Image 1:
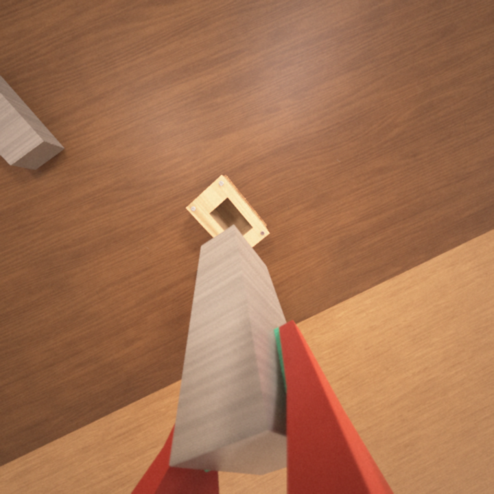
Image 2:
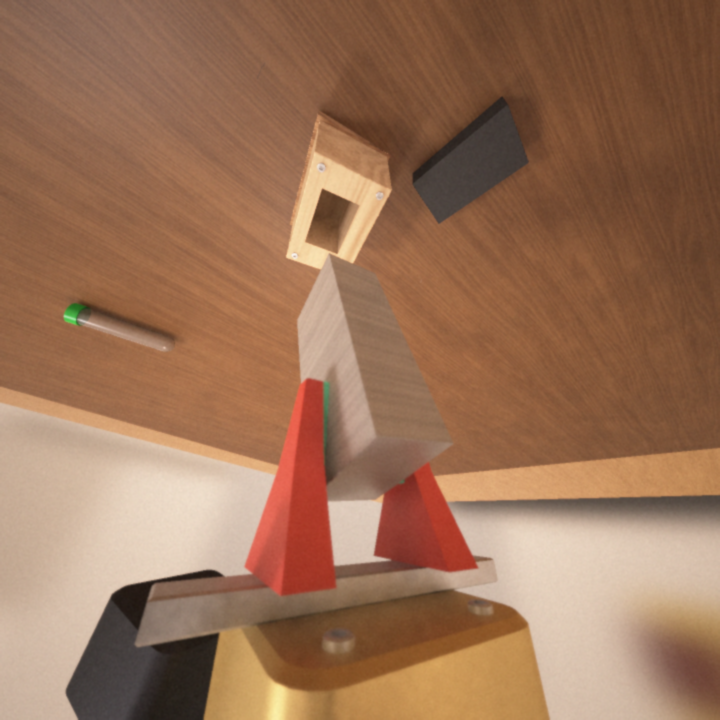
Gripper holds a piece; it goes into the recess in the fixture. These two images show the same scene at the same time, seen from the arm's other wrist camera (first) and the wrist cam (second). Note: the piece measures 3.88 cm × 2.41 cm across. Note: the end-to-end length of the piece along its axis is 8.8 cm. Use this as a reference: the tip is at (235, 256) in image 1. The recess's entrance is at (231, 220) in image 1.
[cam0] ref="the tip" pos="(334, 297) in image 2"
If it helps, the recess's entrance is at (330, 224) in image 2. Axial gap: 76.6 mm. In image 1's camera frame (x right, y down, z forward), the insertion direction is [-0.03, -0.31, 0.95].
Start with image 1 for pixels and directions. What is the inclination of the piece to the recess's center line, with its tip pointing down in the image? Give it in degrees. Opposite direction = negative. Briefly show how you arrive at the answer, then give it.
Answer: Tip at (235, 256)
50 mm back along its center line: (245, 325)
If it were straight, that would be at (231, 302)
The difference has a component of 25.8 px down in the image
At about 2.09 px/mm, that's 25.8 / 2.09 = 12.3 mm
Its back end leans asin(12.3 / 50) = 14° that way, so its tip points up in the image
=> -14
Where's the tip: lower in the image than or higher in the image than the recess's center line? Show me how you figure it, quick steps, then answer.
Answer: Tip at (235, 256), recess at (231, 220)
Gap along the axis ≈ 76.6 mm
Pushed straight in, it lands at (238, 230)
Its miss has a component of 9.4 px down in the image
Scale that way ≈ 0.96 px/mm
Offset = 9.4 / 0.96 = 9.8 mm
=> lower
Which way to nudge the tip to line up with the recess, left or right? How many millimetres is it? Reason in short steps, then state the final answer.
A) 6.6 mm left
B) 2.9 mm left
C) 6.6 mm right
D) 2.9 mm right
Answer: Tip at (235, 256), recess at (231, 220)
Gap along the axis ≈ 76.6 mm
Pushed straight in, it lands at (238, 230)
Its miss has a component of 6.5 px right
Scale that way ≈ 0.98 px/mm
Offset = 6.5 / 0.98 = 6.6 mm
=> A
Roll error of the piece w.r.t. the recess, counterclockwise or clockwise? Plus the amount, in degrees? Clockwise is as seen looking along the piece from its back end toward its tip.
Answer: 6 degrees clockwise
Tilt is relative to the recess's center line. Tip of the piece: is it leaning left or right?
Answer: Left.
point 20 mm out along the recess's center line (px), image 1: (230, 224)
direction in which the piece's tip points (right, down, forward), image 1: [-0.13, -0.53, 0.84]
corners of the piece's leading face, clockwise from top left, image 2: (328, 252), (375, 273), (339, 332), (297, 320)
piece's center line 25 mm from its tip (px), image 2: (342, 329)
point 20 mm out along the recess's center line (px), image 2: (329, 243)
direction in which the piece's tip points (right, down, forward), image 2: [-0.19, -0.72, 0.67]
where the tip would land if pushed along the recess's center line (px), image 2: (338, 209)
